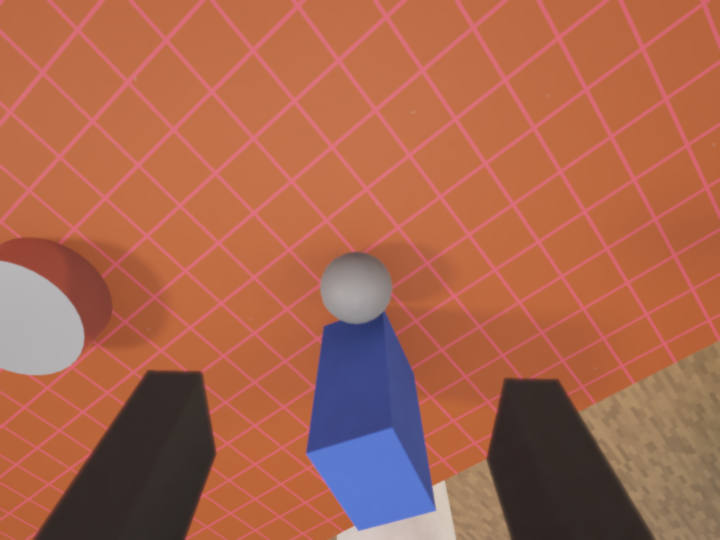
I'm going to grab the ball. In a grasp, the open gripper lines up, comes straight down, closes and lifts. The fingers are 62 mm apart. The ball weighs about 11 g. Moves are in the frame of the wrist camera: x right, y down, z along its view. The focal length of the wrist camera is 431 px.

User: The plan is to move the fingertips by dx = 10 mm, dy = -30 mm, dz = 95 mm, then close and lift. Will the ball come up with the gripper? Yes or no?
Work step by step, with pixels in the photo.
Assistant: Open fingertips: [307, 272] and [449, 275]
Their height above the table: 18 mm
Way in: clear.
The fingers overlap it by 14 mm from their tips.
Width at the pads: 31 mm
Once gripped, the pads press on it about 10° from head-on.
Weight: about 11 g
Center of mass: [356, 287], 6 mm horizontally from the middle of where it's gripped
The pads can hold that.
Answer: Yes

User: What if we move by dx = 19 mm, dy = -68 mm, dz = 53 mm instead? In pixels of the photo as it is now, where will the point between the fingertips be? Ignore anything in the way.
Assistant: [410, 164]

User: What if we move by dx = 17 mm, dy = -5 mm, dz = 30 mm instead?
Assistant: [414, 364]
